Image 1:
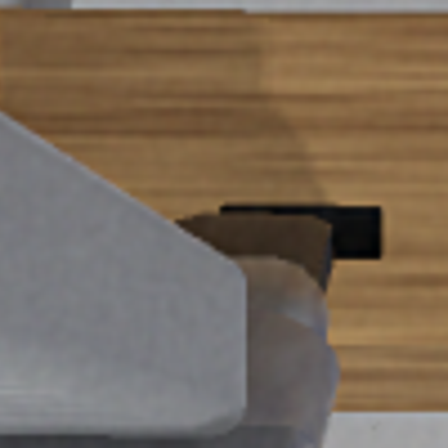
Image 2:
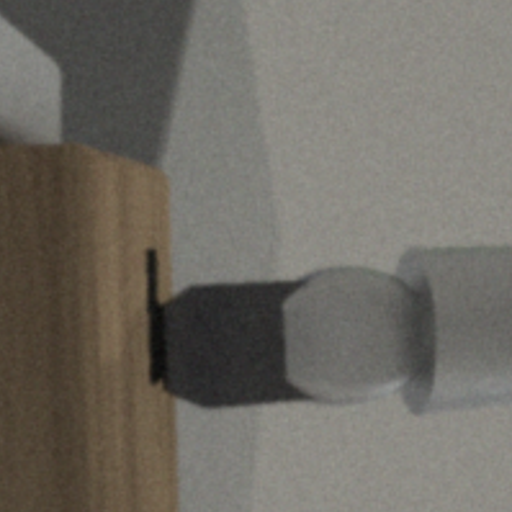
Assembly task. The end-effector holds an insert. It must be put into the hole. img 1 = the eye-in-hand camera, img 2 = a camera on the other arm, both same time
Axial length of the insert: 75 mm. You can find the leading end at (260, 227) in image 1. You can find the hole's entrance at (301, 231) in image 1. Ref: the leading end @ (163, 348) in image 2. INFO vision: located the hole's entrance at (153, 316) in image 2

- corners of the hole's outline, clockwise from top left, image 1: (219, 204), (383, 205), (383, 259), (218, 258)
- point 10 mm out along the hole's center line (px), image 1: (281, 204)
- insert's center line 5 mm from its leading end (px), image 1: (252, 250)
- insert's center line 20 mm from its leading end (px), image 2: (351, 336)
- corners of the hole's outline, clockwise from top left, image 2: (145, 248), (157, 248), (161, 382), (149, 386)
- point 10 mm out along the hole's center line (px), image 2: (256, 315)
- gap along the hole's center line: 0.9 mm
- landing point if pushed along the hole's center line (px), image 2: (154, 349)
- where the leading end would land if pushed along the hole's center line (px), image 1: (262, 230)
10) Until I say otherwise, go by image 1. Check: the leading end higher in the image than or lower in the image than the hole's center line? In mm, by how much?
0.1 mm higher
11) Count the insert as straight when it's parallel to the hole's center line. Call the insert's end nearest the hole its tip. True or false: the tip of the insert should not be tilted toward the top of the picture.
True
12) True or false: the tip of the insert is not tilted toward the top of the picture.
False
